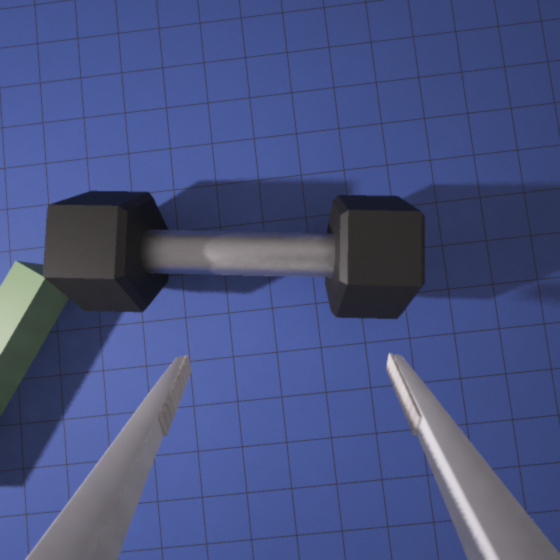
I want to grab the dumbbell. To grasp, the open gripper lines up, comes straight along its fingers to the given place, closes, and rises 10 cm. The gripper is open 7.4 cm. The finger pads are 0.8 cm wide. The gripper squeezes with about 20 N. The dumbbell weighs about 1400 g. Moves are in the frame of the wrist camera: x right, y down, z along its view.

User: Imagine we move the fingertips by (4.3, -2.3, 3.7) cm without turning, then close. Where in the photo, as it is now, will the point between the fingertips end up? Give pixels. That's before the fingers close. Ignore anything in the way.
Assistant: (372, 295)

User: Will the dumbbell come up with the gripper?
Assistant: No

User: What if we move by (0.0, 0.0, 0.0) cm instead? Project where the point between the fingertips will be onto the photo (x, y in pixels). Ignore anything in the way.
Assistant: (287, 362)

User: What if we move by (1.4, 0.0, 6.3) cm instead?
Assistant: (309, 332)

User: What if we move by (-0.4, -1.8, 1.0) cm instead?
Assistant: (277, 311)

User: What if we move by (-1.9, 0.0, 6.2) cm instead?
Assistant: (251, 332)

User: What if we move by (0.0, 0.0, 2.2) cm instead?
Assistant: (286, 348)

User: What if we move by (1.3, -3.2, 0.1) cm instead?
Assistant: (322, 277)

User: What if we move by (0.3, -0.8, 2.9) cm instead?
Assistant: (293, 327)
